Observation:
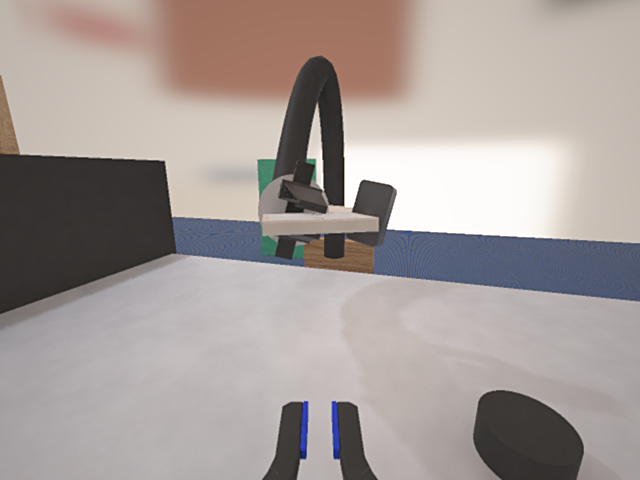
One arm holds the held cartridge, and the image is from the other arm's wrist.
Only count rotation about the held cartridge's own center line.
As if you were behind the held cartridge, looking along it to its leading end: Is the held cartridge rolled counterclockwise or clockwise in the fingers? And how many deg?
15° clockwise
